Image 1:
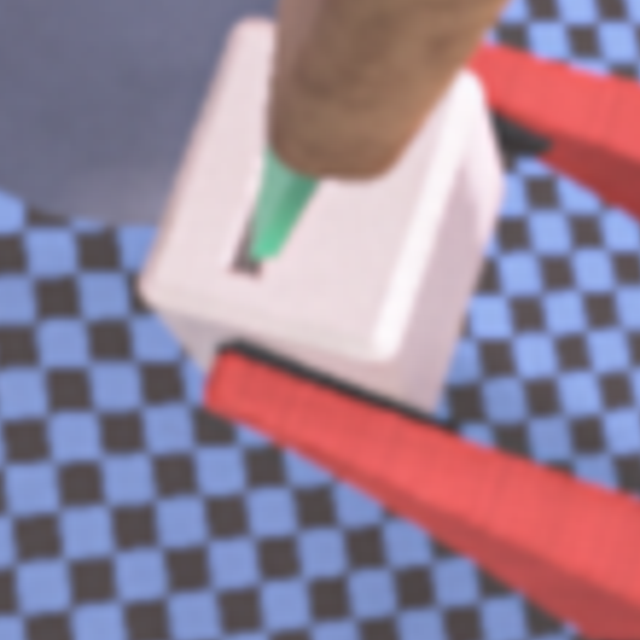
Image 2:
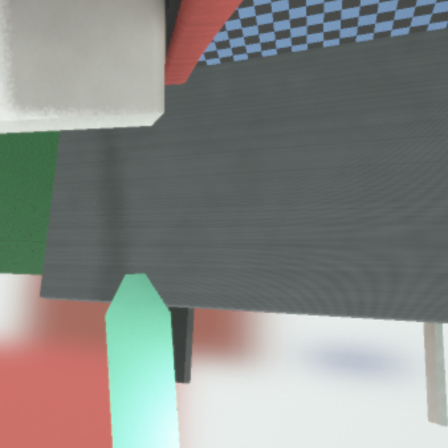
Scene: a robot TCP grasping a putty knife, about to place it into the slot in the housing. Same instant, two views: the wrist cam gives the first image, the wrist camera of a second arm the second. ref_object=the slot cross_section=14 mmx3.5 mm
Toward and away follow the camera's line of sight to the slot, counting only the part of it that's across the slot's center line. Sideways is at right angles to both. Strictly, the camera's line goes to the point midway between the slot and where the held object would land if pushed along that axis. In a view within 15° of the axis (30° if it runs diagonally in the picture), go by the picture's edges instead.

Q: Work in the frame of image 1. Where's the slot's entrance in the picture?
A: [262, 213]
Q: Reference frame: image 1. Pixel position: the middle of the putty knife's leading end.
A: [260, 211]
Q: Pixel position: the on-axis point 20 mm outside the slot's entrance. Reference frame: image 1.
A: [225, 147]
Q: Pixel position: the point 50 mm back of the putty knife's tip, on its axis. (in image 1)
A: [341, 54]
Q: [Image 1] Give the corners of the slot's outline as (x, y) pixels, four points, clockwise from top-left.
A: [268, 152], [297, 160], [256, 275], [227, 267]
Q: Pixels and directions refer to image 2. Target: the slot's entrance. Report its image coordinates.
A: [86, 124]
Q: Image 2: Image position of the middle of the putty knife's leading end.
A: [135, 273]
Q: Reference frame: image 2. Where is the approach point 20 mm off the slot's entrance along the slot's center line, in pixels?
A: [89, 219]
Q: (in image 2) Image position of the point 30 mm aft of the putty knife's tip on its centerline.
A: [144, 424]
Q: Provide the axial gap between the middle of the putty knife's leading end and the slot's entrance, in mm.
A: 30 mm
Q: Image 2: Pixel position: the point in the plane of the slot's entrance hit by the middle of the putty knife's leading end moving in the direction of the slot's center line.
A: [134, 124]
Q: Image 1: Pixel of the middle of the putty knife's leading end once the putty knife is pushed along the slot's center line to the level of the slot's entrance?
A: [313, 303]
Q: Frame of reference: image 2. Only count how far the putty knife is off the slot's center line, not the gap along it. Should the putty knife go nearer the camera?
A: No
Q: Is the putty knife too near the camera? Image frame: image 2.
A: Yes
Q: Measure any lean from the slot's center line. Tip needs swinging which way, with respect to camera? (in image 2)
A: Toward the camera.
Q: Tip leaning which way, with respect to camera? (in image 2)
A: Away from the camera.
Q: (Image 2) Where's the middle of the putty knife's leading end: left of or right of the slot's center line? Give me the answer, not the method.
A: right
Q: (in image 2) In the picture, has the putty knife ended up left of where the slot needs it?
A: No
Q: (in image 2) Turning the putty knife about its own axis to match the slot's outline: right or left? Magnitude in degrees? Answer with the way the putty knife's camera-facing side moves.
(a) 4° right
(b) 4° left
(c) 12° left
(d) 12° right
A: d
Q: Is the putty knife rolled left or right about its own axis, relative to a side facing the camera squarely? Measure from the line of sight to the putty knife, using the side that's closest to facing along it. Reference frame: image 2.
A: left
